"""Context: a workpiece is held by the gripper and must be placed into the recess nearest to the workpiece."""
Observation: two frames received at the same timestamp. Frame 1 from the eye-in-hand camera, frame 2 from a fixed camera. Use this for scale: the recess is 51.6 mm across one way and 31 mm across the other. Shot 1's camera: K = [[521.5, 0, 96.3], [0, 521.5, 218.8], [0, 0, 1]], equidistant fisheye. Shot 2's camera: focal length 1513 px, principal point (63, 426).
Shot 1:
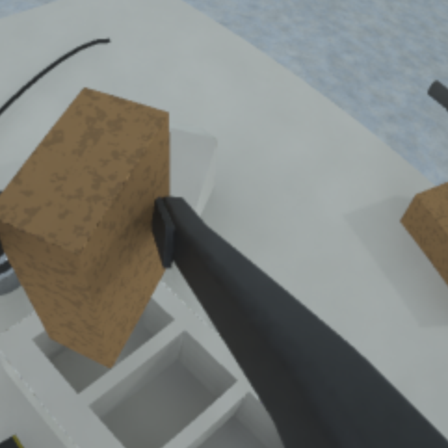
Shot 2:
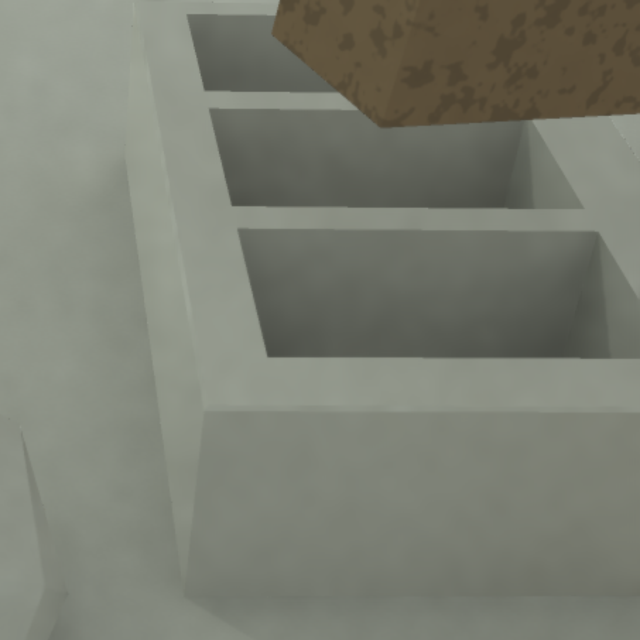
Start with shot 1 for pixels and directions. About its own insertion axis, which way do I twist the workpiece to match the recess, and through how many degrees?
Clockwise, through 22 degrees.

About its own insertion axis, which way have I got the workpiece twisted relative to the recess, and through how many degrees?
Counterclockwise, through 22 degrees.

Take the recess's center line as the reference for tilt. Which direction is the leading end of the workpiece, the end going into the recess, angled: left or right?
right

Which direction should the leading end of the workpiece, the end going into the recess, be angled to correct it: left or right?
left

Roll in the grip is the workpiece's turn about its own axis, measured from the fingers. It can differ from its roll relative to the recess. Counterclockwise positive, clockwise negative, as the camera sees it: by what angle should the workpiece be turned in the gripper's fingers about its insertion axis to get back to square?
28°

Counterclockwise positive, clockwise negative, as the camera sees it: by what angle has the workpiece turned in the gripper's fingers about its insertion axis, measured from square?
-28°

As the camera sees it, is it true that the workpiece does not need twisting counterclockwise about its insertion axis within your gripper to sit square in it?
No

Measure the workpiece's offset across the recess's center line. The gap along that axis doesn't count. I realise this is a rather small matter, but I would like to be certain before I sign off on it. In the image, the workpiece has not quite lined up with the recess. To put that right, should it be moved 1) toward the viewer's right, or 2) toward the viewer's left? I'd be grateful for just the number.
2

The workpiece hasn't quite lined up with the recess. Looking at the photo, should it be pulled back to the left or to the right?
It should be pulled back to the left.

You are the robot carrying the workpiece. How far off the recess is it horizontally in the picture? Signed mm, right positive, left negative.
+2.9 mm

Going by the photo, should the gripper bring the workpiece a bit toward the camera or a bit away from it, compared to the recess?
A bit away from the camera, 3.1 mm.

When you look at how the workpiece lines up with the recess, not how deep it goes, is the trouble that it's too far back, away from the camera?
No

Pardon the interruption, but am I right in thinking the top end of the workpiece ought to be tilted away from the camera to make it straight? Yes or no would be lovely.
Yes

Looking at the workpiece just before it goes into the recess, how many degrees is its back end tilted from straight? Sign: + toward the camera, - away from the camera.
+6°

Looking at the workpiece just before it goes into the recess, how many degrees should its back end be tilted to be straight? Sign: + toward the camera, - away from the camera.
-6°
